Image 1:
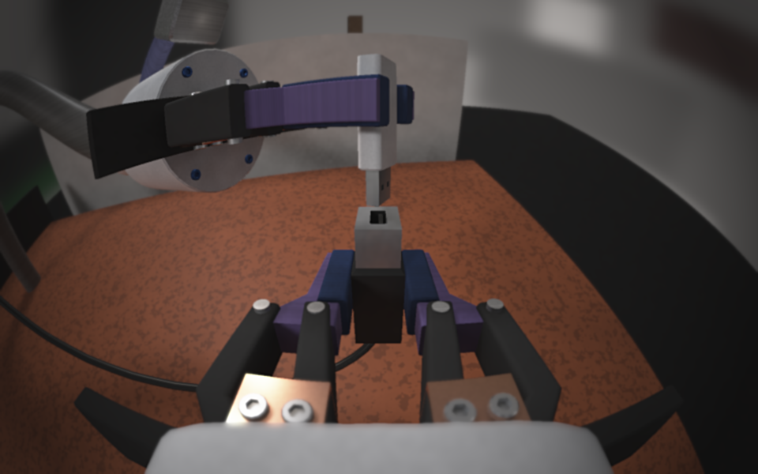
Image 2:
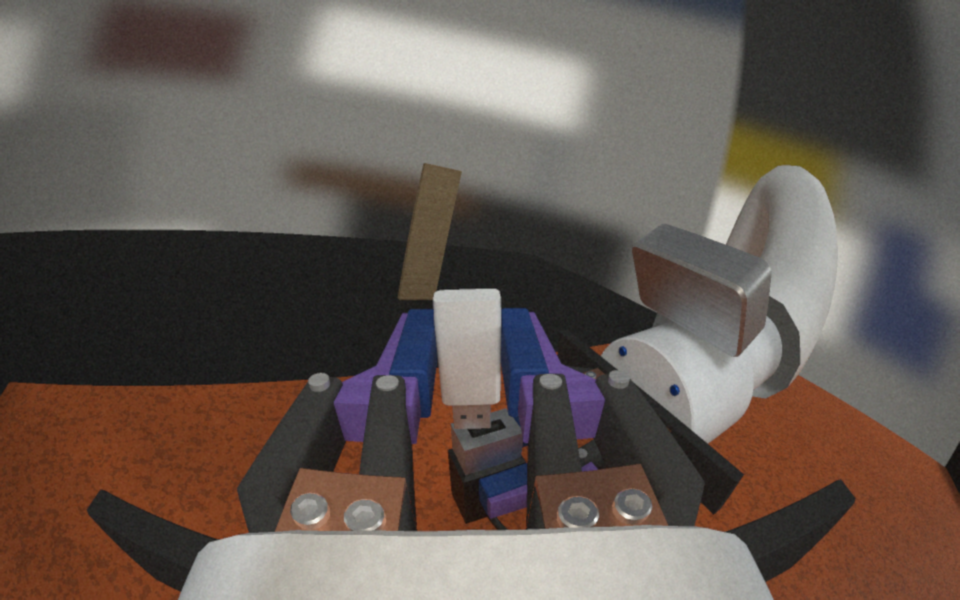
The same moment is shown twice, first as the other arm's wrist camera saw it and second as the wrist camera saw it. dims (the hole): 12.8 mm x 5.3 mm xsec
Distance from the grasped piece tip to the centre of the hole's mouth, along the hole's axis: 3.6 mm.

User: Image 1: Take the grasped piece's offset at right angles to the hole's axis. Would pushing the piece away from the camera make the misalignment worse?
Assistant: Yes

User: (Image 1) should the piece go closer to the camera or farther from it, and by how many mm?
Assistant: closer to the camera, 5 mm

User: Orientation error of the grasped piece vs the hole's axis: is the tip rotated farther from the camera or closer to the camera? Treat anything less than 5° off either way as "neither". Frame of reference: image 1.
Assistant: neither

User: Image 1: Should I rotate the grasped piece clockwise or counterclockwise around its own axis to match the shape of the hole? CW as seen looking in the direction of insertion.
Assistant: Counterclockwise

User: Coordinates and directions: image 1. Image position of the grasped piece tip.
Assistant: (378, 201)

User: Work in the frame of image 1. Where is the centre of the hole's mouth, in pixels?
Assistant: (378, 216)

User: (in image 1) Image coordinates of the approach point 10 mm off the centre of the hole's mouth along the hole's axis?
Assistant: (378, 187)

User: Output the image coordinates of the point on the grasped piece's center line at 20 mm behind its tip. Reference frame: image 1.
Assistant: (378, 142)

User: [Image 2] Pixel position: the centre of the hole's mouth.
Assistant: (486, 428)

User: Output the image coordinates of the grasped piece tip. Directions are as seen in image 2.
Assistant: (472, 424)

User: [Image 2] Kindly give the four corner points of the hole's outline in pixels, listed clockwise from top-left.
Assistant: (466, 428), (500, 418), (506, 428), (472, 438)

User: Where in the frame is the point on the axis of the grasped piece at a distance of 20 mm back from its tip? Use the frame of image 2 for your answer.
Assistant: (470, 377)

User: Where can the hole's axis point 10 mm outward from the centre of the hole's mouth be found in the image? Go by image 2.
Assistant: (487, 406)

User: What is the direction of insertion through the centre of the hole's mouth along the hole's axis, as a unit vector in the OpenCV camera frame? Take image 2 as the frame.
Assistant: [0.00, 0.91, 0.41]

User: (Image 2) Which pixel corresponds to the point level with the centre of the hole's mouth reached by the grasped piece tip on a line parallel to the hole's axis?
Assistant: (472, 431)

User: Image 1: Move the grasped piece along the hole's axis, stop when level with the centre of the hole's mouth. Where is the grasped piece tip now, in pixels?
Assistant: (378, 211)

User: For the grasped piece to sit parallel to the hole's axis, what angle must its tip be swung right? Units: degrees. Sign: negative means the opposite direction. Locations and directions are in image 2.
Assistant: -1

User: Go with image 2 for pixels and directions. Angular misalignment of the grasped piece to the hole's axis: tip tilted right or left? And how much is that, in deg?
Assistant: 1° right
